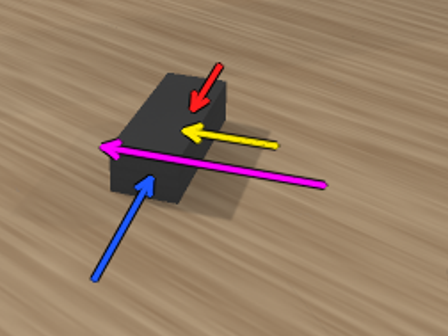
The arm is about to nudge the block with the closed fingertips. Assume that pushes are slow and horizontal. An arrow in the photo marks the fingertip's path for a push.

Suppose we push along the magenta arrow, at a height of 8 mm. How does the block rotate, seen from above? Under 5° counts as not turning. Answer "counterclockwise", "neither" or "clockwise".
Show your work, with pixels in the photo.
The push goes from [323, 185] to [103, 146].
In the photo, it goes mostly left.
The center of mass is at [172, 132].
The push's line passes below the center of mass.
Pushing left, below the center of mass, turns it clockwise.
Answer: clockwise
